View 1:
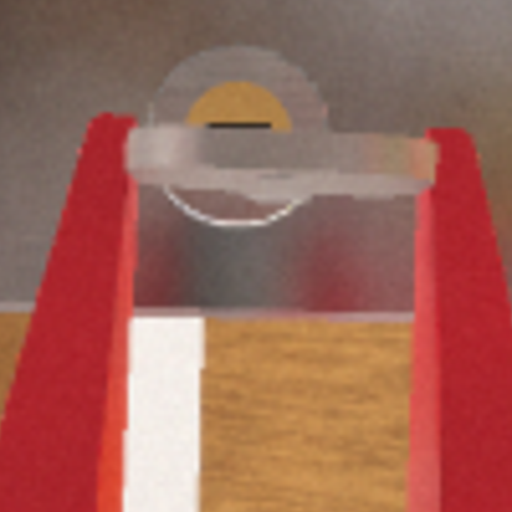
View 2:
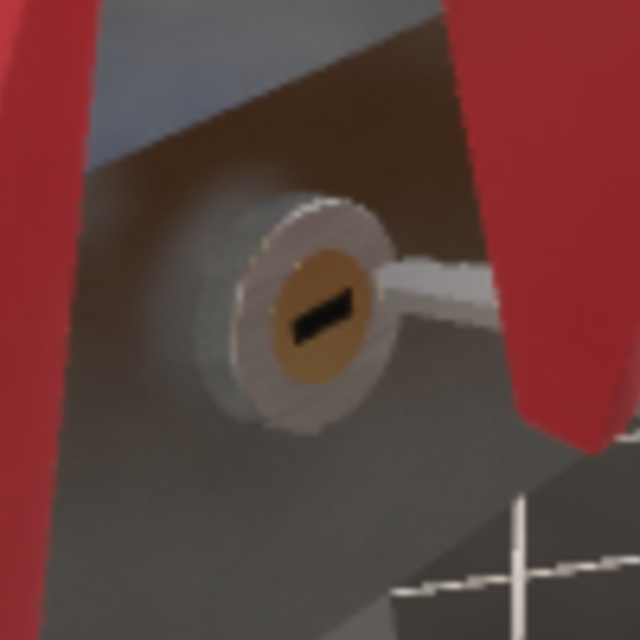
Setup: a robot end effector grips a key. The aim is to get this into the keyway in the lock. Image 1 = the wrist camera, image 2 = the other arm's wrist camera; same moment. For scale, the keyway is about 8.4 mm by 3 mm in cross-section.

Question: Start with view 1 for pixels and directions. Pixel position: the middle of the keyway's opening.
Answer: (238,134)
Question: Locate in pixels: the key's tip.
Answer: (274,192)
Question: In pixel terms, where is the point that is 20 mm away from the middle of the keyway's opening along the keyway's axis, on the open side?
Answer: (244,115)
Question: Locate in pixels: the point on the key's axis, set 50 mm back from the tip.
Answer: (283,151)
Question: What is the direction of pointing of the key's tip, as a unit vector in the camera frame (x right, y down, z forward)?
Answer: [0.00, 0.10, 1.00]
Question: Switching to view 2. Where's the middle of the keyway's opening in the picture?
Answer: (322,317)
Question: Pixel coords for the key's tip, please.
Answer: (383,277)
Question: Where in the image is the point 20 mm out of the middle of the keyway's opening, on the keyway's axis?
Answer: (473,351)
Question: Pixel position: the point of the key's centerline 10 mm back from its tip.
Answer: (466,291)
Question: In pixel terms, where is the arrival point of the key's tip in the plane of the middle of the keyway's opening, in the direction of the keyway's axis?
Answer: (280,256)
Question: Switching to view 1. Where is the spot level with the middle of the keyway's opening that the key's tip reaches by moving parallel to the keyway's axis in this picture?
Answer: (267,199)
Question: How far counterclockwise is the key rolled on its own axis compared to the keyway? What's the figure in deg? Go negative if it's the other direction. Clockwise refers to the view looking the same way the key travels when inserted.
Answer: -1
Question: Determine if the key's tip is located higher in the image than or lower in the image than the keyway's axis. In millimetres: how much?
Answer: lower, 8.4 mm
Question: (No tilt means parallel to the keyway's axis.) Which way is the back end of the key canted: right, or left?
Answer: It's canted left.
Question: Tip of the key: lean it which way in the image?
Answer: Left
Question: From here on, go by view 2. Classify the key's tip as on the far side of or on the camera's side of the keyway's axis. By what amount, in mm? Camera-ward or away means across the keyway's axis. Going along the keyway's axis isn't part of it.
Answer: camera's side, 7.8 mm
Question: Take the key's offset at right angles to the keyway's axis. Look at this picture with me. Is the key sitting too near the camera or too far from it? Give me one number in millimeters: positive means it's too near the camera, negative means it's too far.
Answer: +7.8 mm
